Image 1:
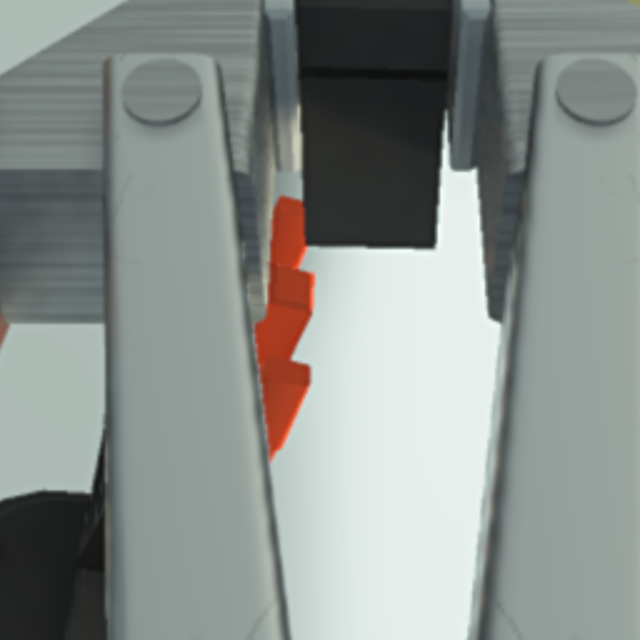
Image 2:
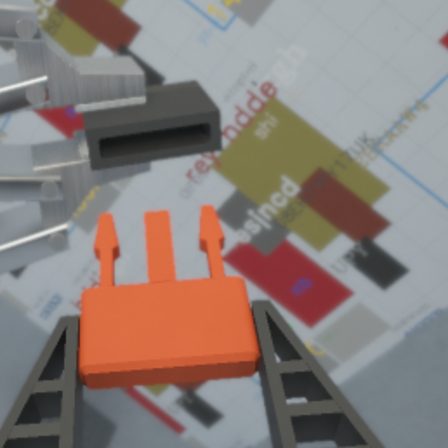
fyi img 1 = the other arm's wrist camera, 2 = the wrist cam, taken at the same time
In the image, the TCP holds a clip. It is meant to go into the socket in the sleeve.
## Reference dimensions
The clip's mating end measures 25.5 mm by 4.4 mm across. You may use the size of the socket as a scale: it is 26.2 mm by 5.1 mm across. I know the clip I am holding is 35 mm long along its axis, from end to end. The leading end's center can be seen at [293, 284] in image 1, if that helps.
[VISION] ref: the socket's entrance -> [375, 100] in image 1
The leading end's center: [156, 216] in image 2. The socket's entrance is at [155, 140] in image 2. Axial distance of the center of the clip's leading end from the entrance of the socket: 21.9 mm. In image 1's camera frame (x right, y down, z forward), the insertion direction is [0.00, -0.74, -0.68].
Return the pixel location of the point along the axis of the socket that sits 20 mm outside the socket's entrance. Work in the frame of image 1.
[373, 240]
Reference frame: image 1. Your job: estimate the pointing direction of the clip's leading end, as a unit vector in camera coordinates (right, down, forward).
[0.33, -0.77, -0.55]
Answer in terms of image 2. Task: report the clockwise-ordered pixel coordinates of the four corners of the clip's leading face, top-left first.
[99, 213], [213, 204], [213, 218], [101, 228]
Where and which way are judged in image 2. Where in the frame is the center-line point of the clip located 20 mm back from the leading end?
[163, 298]
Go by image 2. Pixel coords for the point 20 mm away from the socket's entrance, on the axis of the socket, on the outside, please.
[171, 176]
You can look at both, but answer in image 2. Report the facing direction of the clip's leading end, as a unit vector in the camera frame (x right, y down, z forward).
[-0.05, -0.68, 0.73]
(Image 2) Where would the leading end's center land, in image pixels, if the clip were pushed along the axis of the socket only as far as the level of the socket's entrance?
[142, 172]
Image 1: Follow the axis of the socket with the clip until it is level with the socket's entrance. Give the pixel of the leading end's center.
[285, 133]
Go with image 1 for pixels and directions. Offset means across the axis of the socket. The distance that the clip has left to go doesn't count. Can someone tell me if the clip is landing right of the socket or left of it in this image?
It's landing left of it.
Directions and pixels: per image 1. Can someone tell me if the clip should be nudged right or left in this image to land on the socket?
It should be nudged right.
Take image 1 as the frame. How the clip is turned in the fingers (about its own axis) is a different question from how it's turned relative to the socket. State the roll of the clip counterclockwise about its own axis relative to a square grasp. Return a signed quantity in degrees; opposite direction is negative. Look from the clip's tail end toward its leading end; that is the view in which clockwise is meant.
0
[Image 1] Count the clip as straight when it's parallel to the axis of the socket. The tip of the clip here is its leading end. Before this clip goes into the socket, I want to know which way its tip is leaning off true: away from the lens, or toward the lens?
Away from the lens
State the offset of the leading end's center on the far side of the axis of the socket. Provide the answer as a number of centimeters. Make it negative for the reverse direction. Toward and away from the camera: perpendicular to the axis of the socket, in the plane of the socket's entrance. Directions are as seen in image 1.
-0.3
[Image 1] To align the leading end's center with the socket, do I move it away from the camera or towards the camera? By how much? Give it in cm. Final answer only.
0.3 cm away
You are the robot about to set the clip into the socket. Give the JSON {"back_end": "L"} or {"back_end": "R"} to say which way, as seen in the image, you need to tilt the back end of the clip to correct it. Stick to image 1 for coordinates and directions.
{"back_end": "R"}
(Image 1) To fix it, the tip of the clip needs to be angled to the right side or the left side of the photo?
It needs to be angled to the left side.
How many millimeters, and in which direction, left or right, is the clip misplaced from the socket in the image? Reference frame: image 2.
6 mm, left
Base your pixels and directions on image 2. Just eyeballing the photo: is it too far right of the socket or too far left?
It's too far left.
